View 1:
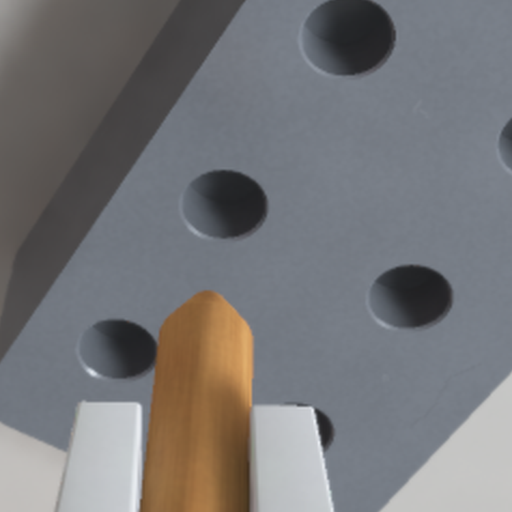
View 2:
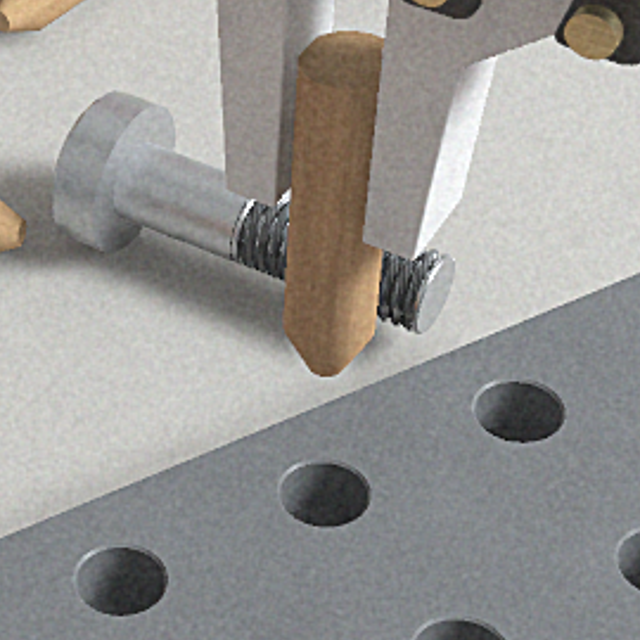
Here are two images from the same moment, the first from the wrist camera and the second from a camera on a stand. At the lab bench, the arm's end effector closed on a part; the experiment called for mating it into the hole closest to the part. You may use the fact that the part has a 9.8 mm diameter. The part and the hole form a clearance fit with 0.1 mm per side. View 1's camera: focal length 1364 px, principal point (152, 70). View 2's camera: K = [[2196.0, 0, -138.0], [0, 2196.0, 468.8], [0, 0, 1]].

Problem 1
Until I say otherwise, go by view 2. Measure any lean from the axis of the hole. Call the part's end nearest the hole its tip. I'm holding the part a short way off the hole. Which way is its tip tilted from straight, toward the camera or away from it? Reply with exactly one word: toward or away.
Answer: toward
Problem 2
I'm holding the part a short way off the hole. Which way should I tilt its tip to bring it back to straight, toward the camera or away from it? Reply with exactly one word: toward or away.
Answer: away
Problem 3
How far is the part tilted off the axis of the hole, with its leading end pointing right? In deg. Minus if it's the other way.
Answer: 0
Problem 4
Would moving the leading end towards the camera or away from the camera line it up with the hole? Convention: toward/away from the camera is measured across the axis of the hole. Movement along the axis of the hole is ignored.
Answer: Towards
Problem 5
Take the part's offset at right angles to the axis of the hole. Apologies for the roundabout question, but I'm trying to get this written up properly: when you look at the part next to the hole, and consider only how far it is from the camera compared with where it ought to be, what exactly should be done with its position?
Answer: Move it closer to the camera
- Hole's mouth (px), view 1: (223, 206)
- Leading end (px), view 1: (207, 305)
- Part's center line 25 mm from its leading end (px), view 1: (196, 474)
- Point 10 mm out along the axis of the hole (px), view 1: (222, 257)
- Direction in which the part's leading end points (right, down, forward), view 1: [0.08, -0.47, 0.88]
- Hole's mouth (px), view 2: (323, 492)
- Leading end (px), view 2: (326, 364)
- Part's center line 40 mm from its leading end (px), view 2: (348, 63)
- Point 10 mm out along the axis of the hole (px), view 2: (329, 433)
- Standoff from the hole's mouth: 19.5 mm
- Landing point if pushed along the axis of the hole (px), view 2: (316, 483)
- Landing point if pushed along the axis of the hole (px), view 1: (211, 200)
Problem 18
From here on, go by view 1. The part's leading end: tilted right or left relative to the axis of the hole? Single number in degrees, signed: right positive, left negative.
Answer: 1
